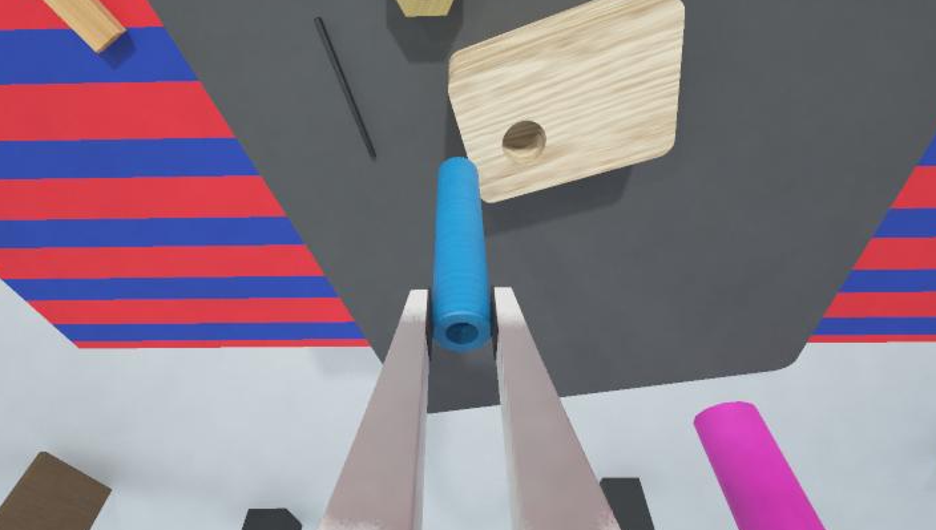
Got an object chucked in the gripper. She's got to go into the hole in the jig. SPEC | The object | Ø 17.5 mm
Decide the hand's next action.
Shift the object 29 mm to the right and 8 mm nearer to the camera. Then slide it straight in.
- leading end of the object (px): (458, 176)
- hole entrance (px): (524, 143)
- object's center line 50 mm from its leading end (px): (459, 248)
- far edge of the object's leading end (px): (461, 194)
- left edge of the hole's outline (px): (502, 147)
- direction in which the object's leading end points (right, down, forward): [0.00, -0.73, 0.68]
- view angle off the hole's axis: 26°
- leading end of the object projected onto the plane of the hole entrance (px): (458, 174)
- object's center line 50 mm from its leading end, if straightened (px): (458, 248)
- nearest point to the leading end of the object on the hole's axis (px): (524, 145)
